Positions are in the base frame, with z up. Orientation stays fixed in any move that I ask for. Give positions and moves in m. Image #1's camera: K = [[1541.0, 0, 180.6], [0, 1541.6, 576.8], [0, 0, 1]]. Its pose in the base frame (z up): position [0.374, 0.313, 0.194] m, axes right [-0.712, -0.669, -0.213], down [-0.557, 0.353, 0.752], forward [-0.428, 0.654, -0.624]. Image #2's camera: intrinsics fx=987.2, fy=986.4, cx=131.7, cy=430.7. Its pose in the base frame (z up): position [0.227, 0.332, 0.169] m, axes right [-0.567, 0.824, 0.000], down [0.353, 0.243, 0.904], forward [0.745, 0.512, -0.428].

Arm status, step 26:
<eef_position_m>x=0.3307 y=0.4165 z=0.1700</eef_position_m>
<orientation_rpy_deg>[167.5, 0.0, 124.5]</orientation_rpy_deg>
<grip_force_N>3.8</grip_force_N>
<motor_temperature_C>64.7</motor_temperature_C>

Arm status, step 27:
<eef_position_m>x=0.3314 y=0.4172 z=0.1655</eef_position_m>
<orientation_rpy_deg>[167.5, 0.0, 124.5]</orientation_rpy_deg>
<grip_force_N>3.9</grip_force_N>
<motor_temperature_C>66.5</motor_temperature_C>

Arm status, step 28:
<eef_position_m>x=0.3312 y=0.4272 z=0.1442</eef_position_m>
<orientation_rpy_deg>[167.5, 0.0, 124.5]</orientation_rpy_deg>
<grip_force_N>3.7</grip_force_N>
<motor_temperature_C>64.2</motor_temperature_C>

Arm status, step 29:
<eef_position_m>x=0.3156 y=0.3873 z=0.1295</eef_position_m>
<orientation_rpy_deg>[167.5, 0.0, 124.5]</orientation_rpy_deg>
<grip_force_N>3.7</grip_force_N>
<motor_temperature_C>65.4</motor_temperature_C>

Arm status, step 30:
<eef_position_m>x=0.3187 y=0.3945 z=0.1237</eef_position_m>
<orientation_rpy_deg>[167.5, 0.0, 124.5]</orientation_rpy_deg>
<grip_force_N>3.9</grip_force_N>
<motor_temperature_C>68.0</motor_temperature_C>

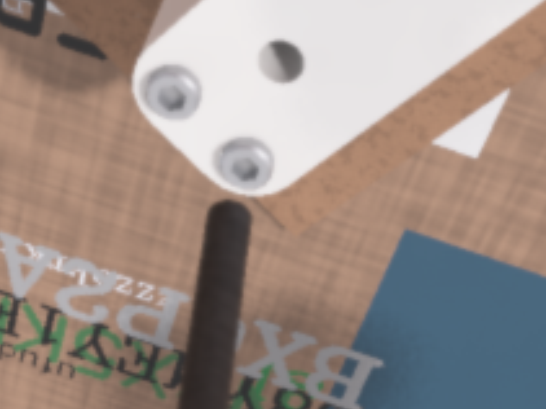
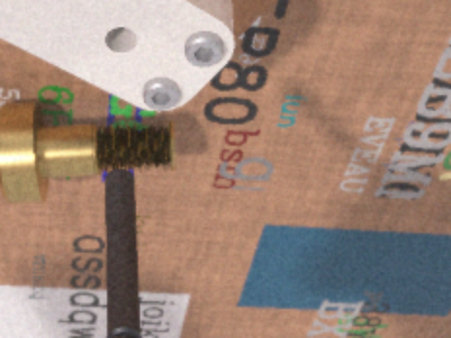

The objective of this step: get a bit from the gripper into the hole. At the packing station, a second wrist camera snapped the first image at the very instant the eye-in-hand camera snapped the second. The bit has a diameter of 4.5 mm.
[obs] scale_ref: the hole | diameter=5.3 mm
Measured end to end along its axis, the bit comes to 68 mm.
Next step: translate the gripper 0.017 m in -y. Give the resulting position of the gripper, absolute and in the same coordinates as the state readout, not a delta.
x=0.3187 y=0.3775 z=0.1237
